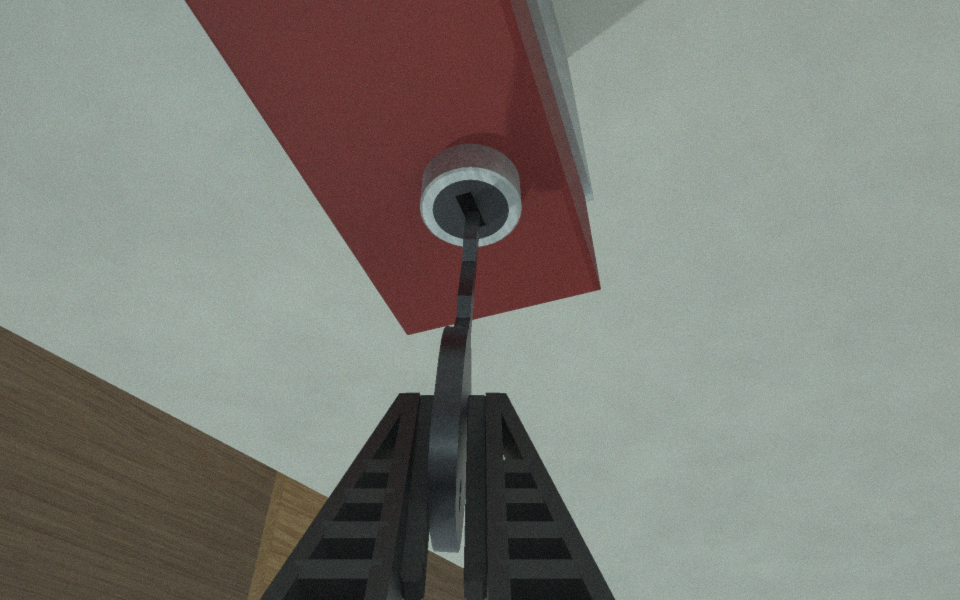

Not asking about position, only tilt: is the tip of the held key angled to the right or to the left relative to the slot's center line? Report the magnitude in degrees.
Right, 3 degrees
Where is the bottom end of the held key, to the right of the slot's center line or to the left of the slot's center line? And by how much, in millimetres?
Right, 0.5 mm
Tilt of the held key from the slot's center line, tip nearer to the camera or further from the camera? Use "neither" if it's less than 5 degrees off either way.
neither
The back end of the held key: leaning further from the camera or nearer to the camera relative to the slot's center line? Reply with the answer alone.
Further
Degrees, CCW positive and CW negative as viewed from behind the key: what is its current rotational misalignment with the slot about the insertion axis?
-19°
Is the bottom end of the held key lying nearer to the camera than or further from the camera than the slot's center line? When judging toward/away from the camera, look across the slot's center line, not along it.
Further
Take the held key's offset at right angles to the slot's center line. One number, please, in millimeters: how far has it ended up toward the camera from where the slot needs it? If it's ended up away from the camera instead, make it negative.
-1.0 mm
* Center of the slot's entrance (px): [470, 210]
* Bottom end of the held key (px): [473, 216]
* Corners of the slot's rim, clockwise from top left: [455, 196], [470, 191], [485, 225], [470, 229]
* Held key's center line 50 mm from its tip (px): [447, 491]
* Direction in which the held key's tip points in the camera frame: [0.06, -0.76, 0.65]
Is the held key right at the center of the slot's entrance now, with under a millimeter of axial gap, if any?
Yes
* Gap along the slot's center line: 0.3 mm
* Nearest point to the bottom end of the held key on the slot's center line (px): [470, 211]
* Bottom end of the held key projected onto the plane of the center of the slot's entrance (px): [473, 215]
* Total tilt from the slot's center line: 4 degrees
